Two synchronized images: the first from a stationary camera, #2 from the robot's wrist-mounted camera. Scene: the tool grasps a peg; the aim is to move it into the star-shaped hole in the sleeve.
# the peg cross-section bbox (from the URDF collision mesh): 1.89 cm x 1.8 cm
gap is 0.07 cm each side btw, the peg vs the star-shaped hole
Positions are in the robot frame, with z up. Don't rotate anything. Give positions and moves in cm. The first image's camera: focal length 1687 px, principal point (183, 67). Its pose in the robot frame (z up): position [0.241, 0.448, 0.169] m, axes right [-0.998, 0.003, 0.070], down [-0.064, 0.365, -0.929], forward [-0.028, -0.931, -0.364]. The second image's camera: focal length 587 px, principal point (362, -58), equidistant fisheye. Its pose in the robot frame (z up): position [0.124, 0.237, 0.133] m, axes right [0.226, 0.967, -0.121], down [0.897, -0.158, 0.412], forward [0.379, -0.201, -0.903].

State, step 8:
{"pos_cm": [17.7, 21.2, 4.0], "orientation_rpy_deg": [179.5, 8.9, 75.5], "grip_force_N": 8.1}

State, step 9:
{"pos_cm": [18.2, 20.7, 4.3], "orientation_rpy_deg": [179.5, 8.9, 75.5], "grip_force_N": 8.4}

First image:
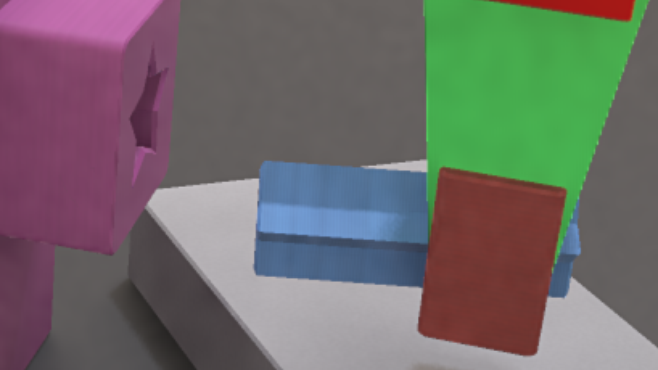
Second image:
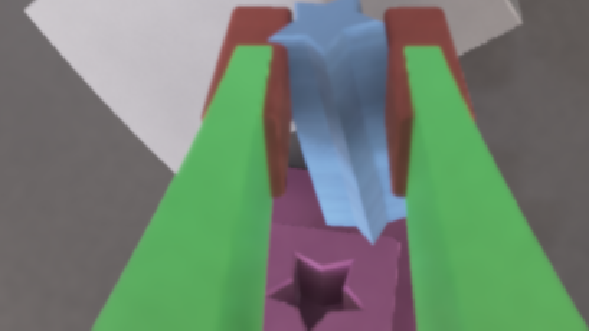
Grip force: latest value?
8.4 N
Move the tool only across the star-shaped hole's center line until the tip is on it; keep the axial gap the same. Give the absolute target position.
[17.9, 19.6, 5.2]
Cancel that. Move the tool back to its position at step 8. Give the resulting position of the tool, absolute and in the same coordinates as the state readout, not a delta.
[17.7, 21.2, 4.0]
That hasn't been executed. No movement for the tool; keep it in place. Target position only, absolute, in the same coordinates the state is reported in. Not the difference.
[18.2, 20.7, 4.3]
